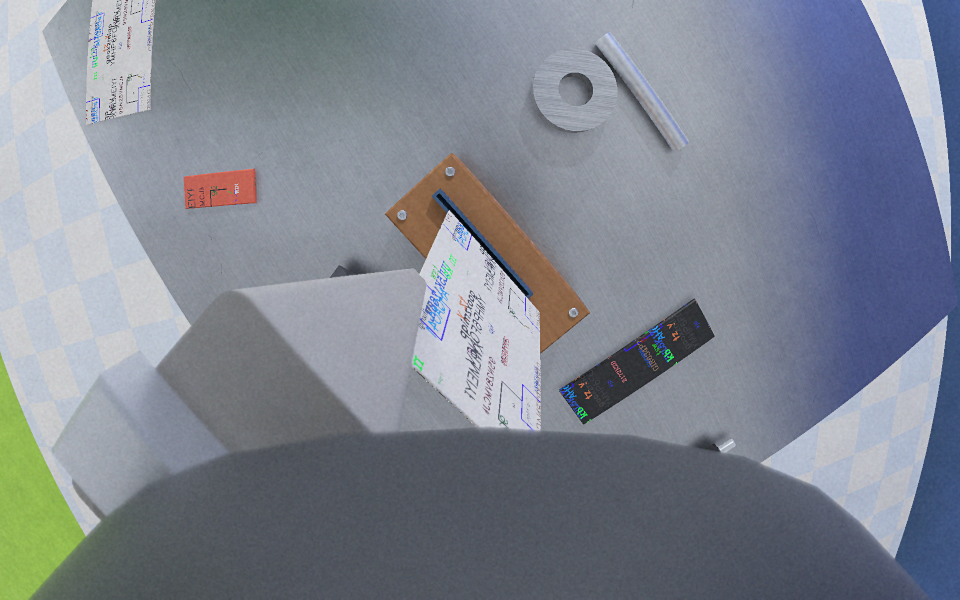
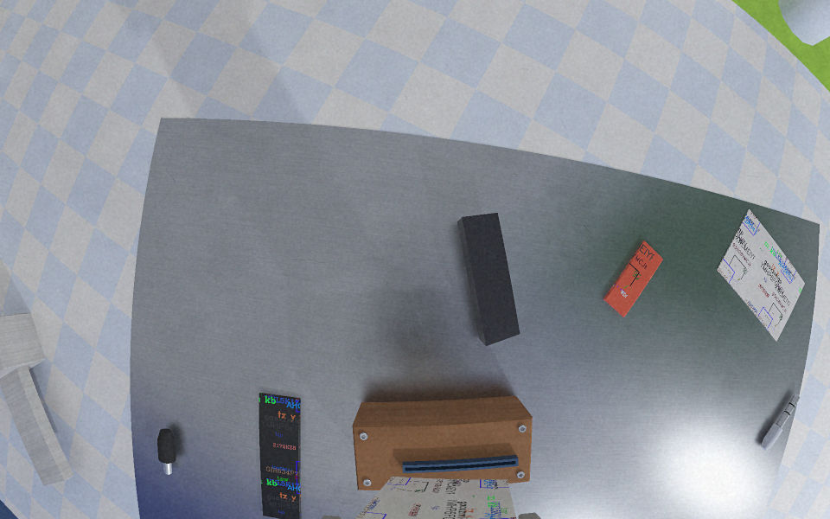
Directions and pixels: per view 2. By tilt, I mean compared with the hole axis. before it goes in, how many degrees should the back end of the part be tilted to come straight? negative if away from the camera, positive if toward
-14.6°
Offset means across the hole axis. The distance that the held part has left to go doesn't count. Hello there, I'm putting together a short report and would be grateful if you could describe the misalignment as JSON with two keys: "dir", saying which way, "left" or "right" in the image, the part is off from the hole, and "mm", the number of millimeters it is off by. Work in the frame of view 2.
{"dir": "left", "mm": 6.9}
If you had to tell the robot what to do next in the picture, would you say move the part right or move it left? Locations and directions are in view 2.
I'd say move it right.
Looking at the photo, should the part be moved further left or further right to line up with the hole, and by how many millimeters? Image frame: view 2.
Further right, 6.9 mm
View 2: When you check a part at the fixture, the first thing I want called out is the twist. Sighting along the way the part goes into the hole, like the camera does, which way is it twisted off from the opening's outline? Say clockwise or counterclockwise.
clockwise
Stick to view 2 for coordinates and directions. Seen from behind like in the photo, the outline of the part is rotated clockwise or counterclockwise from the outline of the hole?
clockwise
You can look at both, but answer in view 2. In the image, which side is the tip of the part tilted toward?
Right
